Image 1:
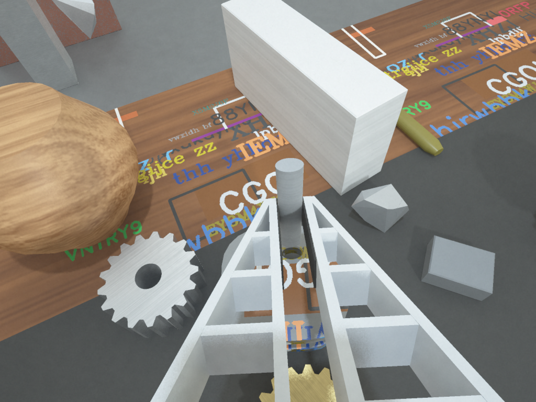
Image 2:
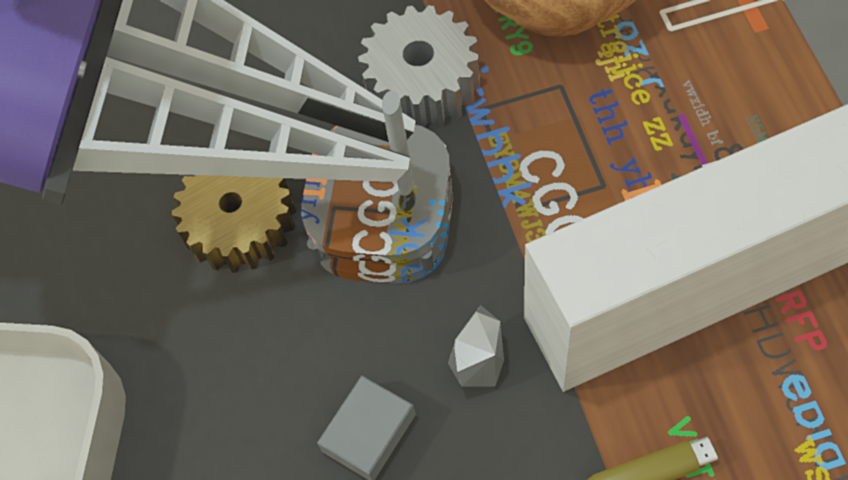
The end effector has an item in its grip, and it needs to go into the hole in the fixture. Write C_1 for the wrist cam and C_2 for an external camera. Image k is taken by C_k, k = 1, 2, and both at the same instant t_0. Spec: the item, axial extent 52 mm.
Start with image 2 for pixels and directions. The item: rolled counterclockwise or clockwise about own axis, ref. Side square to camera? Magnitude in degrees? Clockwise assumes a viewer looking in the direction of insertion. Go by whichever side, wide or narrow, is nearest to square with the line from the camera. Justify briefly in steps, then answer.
Across its leading end, its midline runs from x=398, y=184 to x=413, y=185
Square to the camera, that would run from x=398, y=186 to x=413, y=183
So it's rolled about 17° clockwise
Answer: 17° clockwise
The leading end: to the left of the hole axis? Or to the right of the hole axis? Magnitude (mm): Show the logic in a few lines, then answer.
Leading end at x=405, y=184, hole at x=406, y=199
Gap along the axis ≈ 10.4 mm
Pushed straight in, it lands at x=408, y=198
Its miss has a component of 1.7 px right
Scale that way ≈ 2.79 px/mm
Offset = 1.7 / 2.79 = 0.6 mm
Answer: 0.6 mm right
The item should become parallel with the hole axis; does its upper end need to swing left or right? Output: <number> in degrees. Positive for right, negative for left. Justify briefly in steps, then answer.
Leading end at x=405, y=184
50 mm back along its center line: x=391, y=105
If it were straight, that would be at x=391, y=105
The difference has a component of 0.0 px left
At about 3.23 px/mm, that's 0.0 / 3.23 = 0.0 mm
Its upper end leans asin(0.0 / 50) = 0° that way
Answer: 0
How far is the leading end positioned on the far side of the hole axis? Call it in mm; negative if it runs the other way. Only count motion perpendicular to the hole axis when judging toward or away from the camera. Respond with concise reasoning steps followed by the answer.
Image 2: leading end at x=405, y=184, hole at x=406, y=199
Image 1: leading end at x=290, y=241, hole at x=291, y=252
Let g be the gap along the axis, d the offset away from image 2's camera, and s the offset to the right in image 2
s ≈ 0.6 mm
In image 2 it looks 5.2 mm out along the axis: 0.48 g + 0.88 d = 5.2
In image 1 it looks 4.8 mm out along the axis: 0.42 g - 0.32 d + 0.85 s = 4.8
Solving: g = 10.4 mm, d = 0.2 mm
Answer: 0.2
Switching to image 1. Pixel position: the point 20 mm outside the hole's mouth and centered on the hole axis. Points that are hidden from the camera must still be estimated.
x=291, y=231
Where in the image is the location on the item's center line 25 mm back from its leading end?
x=290, y=211
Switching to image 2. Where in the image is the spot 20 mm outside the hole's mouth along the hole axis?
x=401, y=171
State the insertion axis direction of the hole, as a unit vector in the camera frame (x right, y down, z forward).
[0.07, 0.45, 0.89]
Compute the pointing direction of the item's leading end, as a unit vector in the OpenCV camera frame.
[0.07, 0.45, 0.89]
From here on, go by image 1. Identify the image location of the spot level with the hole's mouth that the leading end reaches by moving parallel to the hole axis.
x=291, y=251
